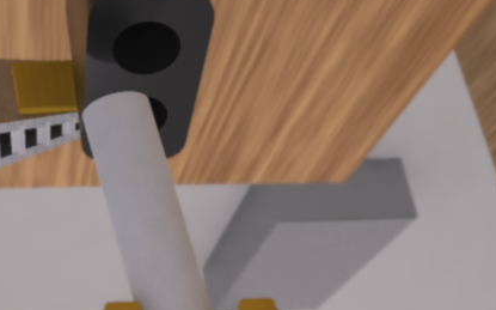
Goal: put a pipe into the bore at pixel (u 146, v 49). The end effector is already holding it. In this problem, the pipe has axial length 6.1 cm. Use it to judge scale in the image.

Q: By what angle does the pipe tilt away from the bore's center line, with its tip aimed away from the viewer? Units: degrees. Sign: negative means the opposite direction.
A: -18
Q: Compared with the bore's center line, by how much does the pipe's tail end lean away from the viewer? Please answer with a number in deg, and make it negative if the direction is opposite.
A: +18
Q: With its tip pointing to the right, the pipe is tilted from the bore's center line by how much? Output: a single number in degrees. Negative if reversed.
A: -6
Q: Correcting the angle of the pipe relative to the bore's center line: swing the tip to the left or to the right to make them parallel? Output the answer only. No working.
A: right
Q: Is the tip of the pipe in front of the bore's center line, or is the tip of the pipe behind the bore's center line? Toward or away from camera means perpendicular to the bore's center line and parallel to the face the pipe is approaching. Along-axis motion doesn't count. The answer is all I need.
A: behind
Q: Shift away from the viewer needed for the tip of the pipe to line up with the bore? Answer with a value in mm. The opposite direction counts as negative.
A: -2.9
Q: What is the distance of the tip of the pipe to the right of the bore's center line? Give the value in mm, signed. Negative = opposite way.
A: -7.5
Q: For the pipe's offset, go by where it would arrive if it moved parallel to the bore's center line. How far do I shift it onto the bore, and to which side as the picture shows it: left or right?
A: 7.5 mm to the right
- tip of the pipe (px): (115, 109)
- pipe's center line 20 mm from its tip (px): (145, 210)
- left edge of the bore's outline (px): (112, 54)
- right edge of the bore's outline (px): (180, 43)
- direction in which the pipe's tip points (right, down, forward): [-0.28, -0.94, 0.20]
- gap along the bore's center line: 10.8 mm
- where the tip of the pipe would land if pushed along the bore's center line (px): (109, 66)
